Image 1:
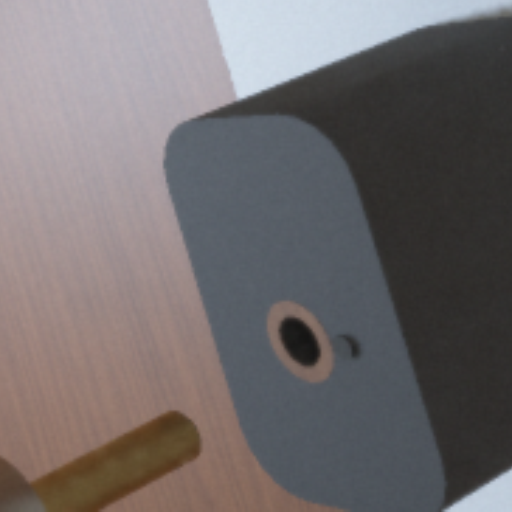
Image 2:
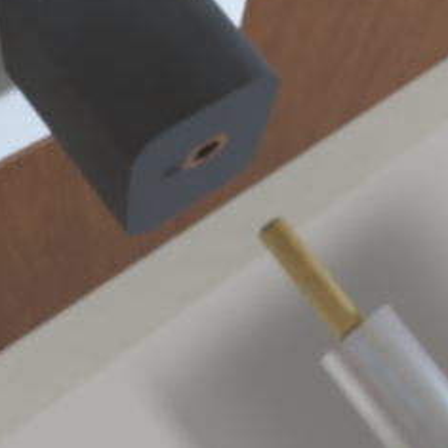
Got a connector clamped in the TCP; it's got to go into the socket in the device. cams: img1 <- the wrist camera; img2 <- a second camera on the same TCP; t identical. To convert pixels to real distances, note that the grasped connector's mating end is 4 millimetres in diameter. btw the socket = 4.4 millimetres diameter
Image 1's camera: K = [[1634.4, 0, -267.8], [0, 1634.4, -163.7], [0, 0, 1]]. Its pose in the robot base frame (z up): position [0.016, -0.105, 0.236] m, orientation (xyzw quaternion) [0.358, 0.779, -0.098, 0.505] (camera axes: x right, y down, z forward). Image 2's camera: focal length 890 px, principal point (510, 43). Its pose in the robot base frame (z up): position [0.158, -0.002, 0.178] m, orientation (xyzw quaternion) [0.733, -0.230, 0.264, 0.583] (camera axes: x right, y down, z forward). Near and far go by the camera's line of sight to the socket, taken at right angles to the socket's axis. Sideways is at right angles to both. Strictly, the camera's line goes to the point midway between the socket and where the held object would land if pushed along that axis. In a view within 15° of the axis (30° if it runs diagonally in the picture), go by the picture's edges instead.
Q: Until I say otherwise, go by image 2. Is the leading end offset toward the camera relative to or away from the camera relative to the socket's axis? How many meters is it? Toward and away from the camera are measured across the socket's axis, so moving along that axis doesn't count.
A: 0.002 m toward
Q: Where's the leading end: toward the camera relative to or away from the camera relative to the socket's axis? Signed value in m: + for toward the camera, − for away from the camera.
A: 0.002
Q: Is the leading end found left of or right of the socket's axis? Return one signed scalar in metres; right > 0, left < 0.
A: 0.001
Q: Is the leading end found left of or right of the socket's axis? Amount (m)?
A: 0.001 m right
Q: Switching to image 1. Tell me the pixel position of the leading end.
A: (187, 432)
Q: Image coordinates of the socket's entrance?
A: (299, 341)
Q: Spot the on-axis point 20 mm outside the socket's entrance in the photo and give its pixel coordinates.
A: (122, 432)
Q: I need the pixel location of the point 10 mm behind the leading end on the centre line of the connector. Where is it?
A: (93, 481)
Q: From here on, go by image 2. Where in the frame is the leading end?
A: (269, 224)
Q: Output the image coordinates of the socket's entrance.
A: (205, 151)
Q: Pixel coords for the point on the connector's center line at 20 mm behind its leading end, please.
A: (364, 345)
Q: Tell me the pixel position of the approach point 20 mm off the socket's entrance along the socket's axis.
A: (294, 264)
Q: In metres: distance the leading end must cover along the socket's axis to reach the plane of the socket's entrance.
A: 0.014 m
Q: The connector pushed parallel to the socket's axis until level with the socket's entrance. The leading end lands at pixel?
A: (206, 144)
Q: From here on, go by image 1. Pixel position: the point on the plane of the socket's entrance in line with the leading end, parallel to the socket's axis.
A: (309, 368)
